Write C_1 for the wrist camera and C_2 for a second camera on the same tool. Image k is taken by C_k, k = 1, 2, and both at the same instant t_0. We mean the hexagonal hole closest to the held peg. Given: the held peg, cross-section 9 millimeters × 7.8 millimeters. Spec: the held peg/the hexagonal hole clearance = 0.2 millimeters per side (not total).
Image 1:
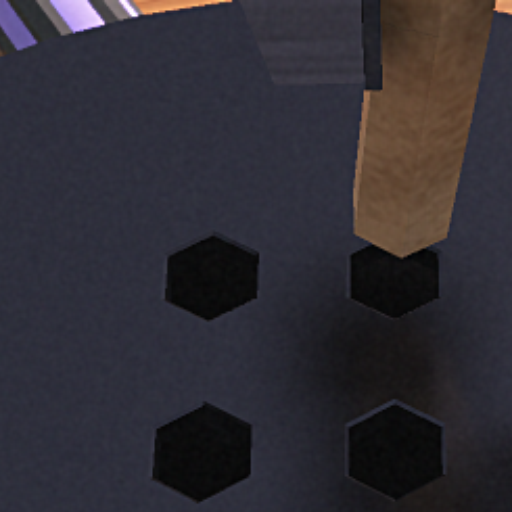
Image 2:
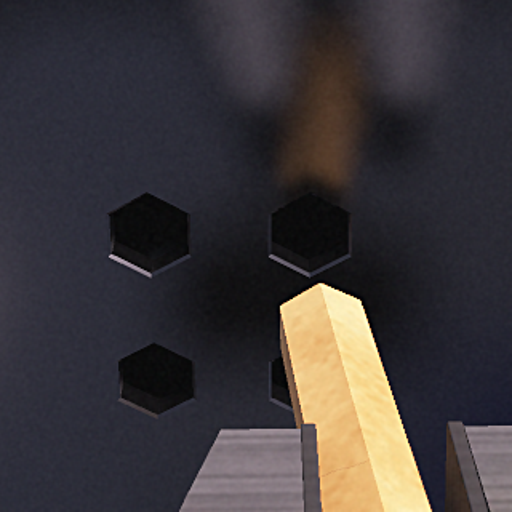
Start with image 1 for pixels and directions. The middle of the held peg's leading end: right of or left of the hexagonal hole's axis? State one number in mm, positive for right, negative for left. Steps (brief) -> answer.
Tip at [399, 216], hexagonal hole at [394, 273]
Gap along the axis ≈ 12.1 mm
Pushed straight in, it lands at [400, 298]
Its miss has a component of 5.9 px right
Scale that way ≈ 10.81 px/mm
Offset = 5.9 / 10.81 = 0.5 mm
Answer: 0.5

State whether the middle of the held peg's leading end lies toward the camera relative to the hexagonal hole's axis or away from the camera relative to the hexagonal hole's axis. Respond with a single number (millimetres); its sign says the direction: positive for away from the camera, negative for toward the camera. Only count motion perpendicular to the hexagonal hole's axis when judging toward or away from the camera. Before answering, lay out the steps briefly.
Image 1: tip at [399, 216], hexagonal hole at [394, 273]
Image 2: tip at [319, 321], hexagonal hole at [310, 235]
Let g be the gap along the axis, d the offset away from image 1's camera, and s the offset to the right in image 1
s ≈ 0.5 mm
In image 1 it looks 4.7 mm out along the axis: 0.57 g + 0.82 d = 4.7
In image 2 it looks 8.2 mm out along the axis: 0.48 g - 0.87 d + 0.05 s = 8.2
Solving: g = 12.1 mm, d = -2.7 mm
Answer: -2.7

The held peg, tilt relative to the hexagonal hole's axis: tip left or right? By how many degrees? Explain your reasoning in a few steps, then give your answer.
Tip at [399, 216]
20 mm back along its center line: [426, 44]
If it were straight, that would be at [396, 43]
The difference has a component of 29.7 px right
At about 13.89 px/mm, that's 29.7 / 13.89 = 2.1 mm
Its rear end leans asin(2.1 / 20) = 6° that way, so its tip points left
Answer: left, 6°

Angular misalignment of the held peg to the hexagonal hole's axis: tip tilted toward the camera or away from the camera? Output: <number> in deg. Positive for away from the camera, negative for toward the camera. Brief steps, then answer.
If it were straight, the held peg would be seen about 37° from end-on
It's seen about 38° from end-on
Its rear end leans 38 - 37 = 1° away from the camera, so its tip points toward the camera
Answer: -1
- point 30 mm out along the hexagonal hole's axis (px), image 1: [389, 36]
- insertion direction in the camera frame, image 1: [0.00, 0.40, 0.92]
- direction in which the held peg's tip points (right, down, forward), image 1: [-0.10, 0.40, 0.91]
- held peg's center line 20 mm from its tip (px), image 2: [356, 460]
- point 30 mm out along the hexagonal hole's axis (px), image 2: [322, 416]
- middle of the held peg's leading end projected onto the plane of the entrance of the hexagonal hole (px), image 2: [315, 257]

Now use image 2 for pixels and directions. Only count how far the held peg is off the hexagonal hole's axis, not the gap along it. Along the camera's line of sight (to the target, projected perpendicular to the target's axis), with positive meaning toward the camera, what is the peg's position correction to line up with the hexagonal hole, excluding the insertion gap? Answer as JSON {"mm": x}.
{"mm": 2.7}
